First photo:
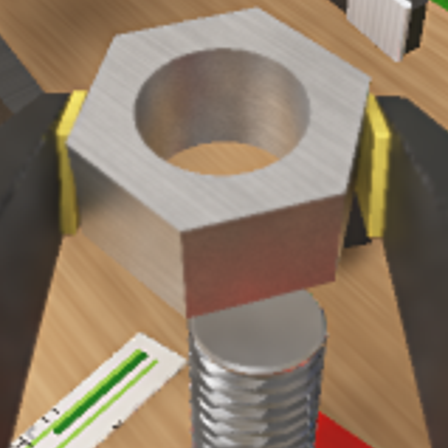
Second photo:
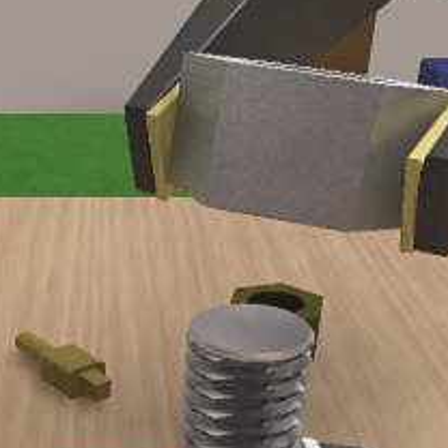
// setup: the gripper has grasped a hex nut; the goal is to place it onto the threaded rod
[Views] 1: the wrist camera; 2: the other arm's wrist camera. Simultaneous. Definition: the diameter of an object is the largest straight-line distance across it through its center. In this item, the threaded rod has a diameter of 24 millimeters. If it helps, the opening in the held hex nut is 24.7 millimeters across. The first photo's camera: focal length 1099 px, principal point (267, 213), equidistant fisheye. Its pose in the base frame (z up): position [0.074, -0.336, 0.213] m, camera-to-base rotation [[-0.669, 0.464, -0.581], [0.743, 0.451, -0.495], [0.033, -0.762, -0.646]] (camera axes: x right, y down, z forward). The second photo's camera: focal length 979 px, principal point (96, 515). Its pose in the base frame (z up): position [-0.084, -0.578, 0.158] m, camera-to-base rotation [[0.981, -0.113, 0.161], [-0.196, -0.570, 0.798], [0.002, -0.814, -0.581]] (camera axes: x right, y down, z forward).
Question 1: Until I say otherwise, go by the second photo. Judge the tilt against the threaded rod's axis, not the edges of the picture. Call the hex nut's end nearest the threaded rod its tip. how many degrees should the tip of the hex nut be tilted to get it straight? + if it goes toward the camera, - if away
-9.5°
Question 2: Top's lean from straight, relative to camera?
9.5° away from the camera.
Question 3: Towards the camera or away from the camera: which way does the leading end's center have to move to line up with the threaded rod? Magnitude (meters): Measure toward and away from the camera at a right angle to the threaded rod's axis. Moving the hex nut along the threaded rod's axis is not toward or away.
0.004 m away
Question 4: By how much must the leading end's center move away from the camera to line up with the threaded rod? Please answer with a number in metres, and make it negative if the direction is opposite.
0.004
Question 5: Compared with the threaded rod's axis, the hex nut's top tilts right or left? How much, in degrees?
5.4 degrees right
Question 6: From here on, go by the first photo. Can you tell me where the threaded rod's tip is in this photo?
(258, 319)
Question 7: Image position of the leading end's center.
(223, 201)
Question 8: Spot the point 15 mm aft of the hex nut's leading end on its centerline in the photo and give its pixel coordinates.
(222, 134)
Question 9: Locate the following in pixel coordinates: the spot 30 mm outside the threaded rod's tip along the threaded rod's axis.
(263, 178)
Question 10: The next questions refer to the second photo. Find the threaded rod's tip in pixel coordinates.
(250, 327)
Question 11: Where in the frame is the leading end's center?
(292, 204)
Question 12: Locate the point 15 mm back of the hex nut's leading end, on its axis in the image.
(312, 108)
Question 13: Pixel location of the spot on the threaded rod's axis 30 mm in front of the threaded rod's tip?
(267, 162)
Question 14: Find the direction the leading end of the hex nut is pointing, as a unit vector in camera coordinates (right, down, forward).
[-0.12, 0.88, 0.45]
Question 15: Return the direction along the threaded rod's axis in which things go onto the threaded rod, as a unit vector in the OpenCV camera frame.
[0.00, 0.81, 0.58]
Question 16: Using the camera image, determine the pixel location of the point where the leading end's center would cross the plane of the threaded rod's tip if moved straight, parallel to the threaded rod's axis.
(276, 338)
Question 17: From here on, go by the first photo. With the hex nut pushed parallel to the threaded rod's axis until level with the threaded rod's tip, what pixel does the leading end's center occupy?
(222, 313)
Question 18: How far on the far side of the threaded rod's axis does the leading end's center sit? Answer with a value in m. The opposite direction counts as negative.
0.001
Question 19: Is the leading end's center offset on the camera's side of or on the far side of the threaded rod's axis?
far side
